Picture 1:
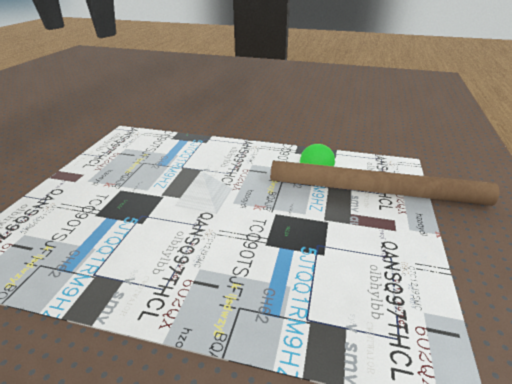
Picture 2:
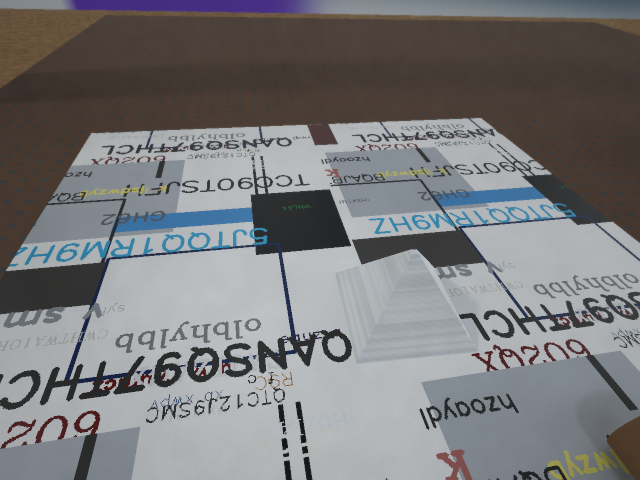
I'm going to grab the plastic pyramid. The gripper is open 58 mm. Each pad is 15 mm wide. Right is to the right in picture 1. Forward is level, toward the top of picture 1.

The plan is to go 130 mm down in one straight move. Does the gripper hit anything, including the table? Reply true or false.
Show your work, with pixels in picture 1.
Path of the gripper's tip: (80, 32) to (119, 176)
Height above the table: 154 mm to 23 mm
Nothing is in the way.
Answer: false
